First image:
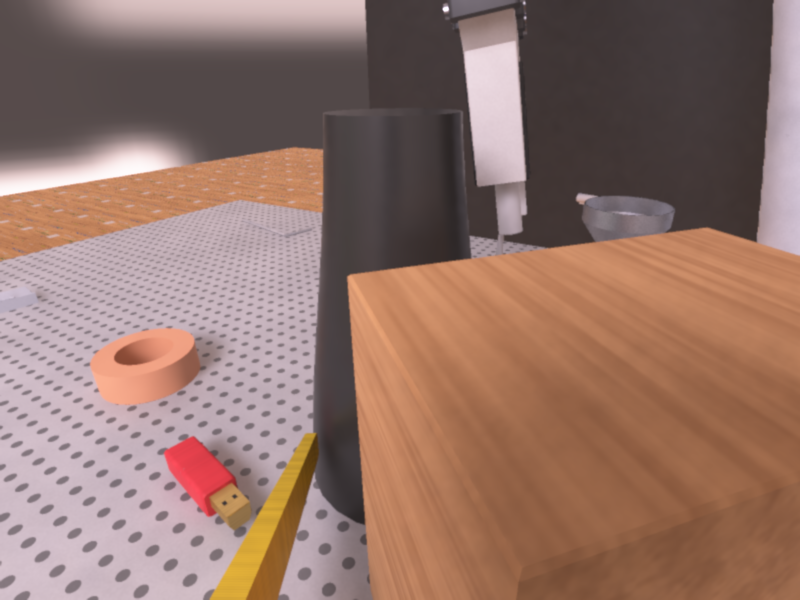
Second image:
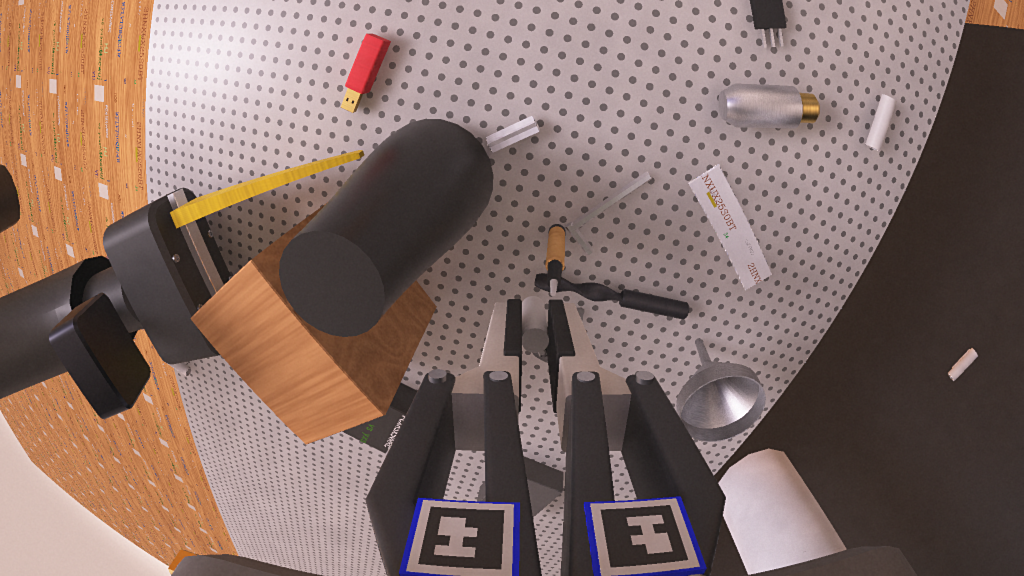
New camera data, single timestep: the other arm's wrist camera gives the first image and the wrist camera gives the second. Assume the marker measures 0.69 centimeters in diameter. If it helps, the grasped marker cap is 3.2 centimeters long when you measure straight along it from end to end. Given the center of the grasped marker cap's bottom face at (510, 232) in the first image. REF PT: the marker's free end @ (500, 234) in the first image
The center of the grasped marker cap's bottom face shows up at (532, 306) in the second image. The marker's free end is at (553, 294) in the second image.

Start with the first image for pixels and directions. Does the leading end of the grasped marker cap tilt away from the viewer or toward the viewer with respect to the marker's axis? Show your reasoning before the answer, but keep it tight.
Leading end at (510, 232)
10 mm back along its center line: (508, 208)
If it were straight, that would be at (512, 208)
The difference has a component of 0.6 px away from the viewer
At about 0.6 px/mm, that's 0.6 / 0.6 = 1.0 mm
Its rear end leans asin(1.0 / 10) = 6° that way, so its leading end points toward the viewer
So: toward
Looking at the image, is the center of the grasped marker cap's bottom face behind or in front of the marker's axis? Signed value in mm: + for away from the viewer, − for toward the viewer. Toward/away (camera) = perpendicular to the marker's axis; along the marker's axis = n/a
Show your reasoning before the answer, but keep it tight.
The first image: leading end at (510, 232), marker at (500, 234)
The second image: leading end at (532, 306), marker at (553, 294)
Let g be the gap along the axis, d the offset away from the first image's camera, and s the offset to the right in the first image
s ≈ 4.0 mm
In the first image it looks 1.2 mm out along the axis: 0.96 g + 0.29 d = 1.2
In the second image it looks -8.0 mm across the axis (right is positive): 1.0 d + 0.05 s = -8.0
Solving: g = 3.7 mm, d = -8.2 mm
So: -8.2
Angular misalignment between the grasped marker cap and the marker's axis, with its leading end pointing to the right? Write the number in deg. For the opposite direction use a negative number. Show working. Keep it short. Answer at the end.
Leading end at (510, 232)
10 mm back along its center line: (508, 208)
If it were straight, that would be at (512, 208)
The difference has a component of 4.0 px to the left
At about 2.48 px/mm, that's 4.0 / 2.48 = 1.6 mm
Its rear end leans asin(1.6 / 10) = 9° that way, so its leading end points to the right
So: 9
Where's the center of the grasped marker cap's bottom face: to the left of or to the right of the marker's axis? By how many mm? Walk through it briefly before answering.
Leading end at (510, 232), marker at (500, 234)
Gap along the axis ≈ 3.8 mm
Pushed straight on, it lands at (509, 241)
Its miss has a component of 9.5 px to the right
Scale that way ≈ 2.36 px/mm
Offset = 9.5 / 2.36 = 4.0 mm
So: right, 4.0 mm
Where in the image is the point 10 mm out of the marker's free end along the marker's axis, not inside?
(502, 212)
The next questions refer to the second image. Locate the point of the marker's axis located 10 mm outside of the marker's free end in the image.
(552, 306)
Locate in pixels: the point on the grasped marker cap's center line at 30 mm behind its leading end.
(535, 338)
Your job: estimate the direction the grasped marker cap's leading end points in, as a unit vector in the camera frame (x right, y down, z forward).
[0.04, -0.33, 0.94]
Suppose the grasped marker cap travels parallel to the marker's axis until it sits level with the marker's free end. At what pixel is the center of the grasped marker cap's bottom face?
(533, 302)
